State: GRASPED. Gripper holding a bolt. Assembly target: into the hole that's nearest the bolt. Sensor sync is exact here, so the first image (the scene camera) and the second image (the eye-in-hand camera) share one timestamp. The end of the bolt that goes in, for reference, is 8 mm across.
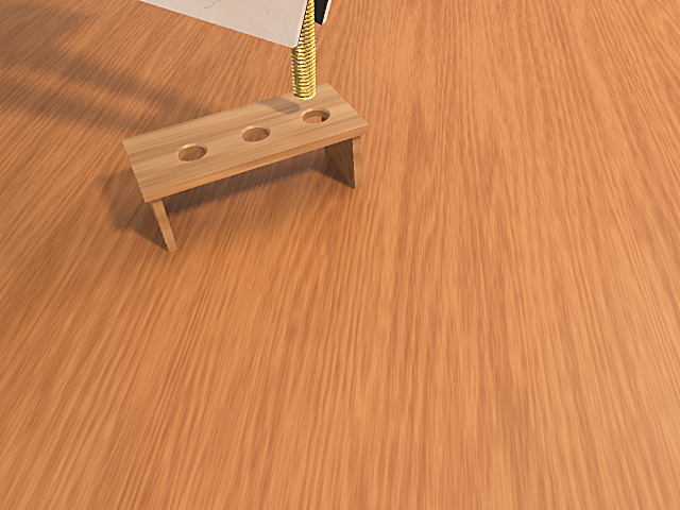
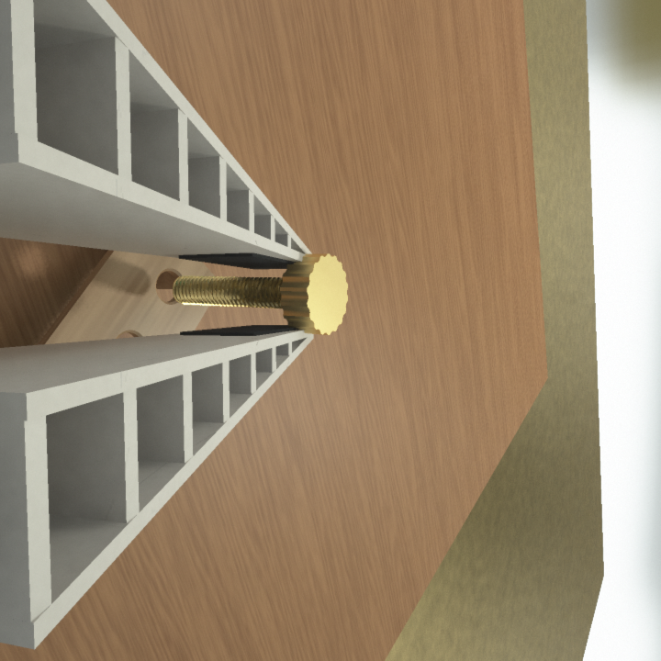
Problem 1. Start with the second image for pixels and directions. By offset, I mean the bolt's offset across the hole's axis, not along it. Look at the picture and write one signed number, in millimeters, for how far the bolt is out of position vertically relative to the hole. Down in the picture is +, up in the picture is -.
+1 mm
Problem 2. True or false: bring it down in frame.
False
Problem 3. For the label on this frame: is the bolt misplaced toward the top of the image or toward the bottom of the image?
Bottom
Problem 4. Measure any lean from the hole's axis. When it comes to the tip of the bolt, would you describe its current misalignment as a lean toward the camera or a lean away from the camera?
Toward
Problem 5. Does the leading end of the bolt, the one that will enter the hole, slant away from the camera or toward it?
toward
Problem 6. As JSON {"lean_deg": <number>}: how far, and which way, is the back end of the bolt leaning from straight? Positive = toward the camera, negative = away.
{"lean_deg": -5}
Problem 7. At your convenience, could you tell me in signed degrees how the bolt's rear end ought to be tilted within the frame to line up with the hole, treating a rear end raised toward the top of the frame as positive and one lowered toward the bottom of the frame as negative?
+2°
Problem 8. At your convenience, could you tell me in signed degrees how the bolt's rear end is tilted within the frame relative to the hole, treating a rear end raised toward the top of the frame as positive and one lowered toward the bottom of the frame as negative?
-2°
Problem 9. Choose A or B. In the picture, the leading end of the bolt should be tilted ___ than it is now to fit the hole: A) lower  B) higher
A
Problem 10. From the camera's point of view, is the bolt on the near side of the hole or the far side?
The near side.
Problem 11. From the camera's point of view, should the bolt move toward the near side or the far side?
Toward the far side.
